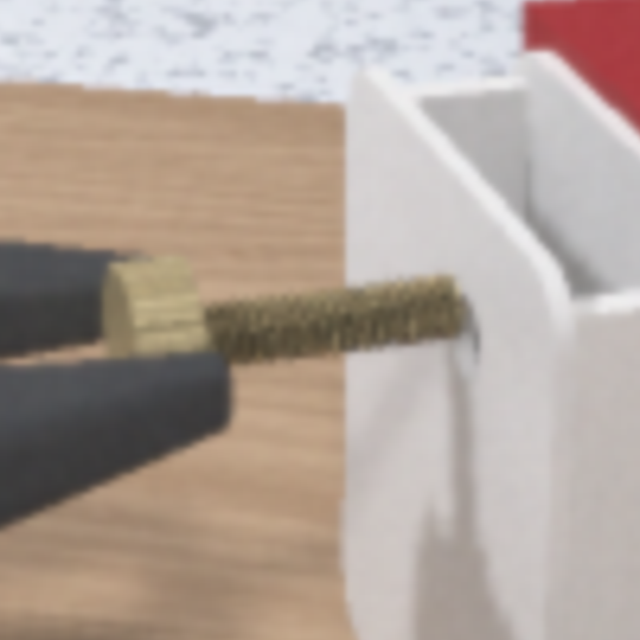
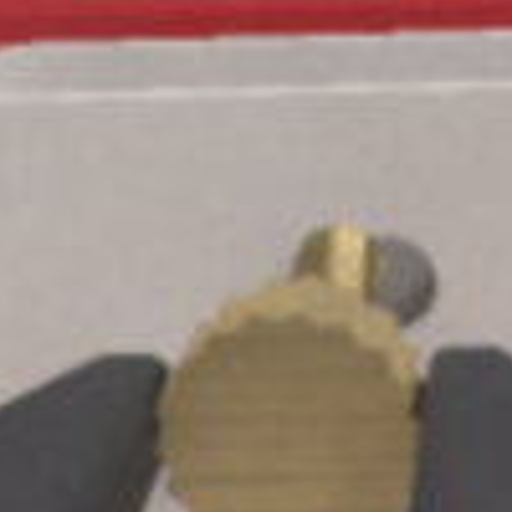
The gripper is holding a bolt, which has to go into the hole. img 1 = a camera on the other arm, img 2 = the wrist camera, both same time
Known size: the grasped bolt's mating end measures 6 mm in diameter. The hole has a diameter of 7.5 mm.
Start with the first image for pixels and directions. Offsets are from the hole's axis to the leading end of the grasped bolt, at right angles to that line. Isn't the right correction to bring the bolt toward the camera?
Yes
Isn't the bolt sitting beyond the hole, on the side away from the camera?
Yes
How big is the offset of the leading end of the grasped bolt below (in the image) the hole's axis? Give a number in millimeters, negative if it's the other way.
-2.9
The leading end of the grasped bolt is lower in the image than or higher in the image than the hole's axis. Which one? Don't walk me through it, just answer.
Higher
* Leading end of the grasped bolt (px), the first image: (453, 306)
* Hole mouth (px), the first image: (466, 339)
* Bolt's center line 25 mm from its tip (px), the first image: (169, 342)
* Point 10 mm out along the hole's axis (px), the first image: (353, 354)
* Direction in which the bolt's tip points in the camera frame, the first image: [0.96, -0.12, 0.27]
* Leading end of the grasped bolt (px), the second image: (339, 263)
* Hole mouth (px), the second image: (383, 287)
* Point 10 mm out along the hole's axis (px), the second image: (372, 340)
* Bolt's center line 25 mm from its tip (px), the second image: (297, 411)
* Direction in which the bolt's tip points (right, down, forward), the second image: [0.02, -0.16, 0.99]
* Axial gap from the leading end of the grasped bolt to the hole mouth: 0.1 mm
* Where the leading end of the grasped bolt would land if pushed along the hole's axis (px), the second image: (339, 263)
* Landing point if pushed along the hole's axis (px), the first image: (455, 305)
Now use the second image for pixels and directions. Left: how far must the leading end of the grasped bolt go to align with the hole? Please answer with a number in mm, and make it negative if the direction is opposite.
-3.3
